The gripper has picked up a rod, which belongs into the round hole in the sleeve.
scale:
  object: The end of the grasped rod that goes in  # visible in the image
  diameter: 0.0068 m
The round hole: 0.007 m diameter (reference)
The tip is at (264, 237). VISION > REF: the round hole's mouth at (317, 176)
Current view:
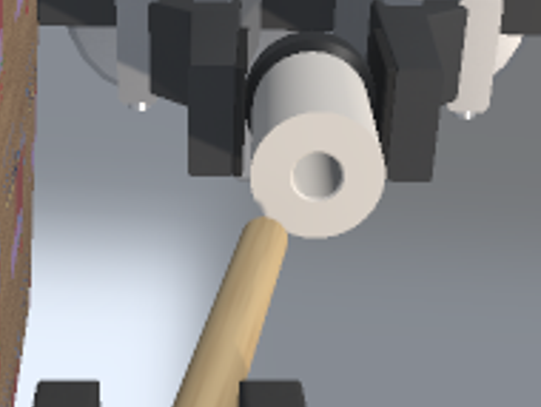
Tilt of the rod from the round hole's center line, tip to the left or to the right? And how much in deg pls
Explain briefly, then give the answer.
Tip at (264, 237)
30 mm back along its center line: (229, 336)
If it were straight, that would be at (264, 340)
The difference has a component of 34.2 px to the left
At about 8.33 px/mm, that's 34.2 / 8.33 = 4.1 mm
Its tail end leans asin(4.1 / 30) = 8° that way, so its tip points to the right
=> Right, 8°

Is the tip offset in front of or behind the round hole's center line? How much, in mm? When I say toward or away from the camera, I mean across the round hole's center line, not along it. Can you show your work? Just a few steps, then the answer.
Tip at (264, 237), round hole at (317, 176)
Gap along the axis ≈ 3.9 mm
Pushed straight in, it lands at (264, 226)
Its miss has a component of 46.7 px away from the viewer
Scale that way ≈ 6.42 px/mm
Offset = 46.7 / 6.42 = 7.3 mm
=> Behind, 7.3 mm

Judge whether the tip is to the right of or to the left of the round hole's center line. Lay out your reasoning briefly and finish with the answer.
Tip at (264, 237), round hole at (317, 176)
Gap along the axis ≈ 3.9 mm
Pushed straight in, it lands at (264, 226)
Its miss has a component of 54.6 px to the left
Scale that way ≈ 6.96 px/mm
Offset = 54.6 / 6.96 = 7.8 mm
=> Left
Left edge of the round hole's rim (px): (292, 178)
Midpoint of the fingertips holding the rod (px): (169, 401)
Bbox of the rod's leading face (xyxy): [241, 215, 288, 259]
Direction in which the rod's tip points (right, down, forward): [0.21, -0.47, 0.86]
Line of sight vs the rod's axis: 25°
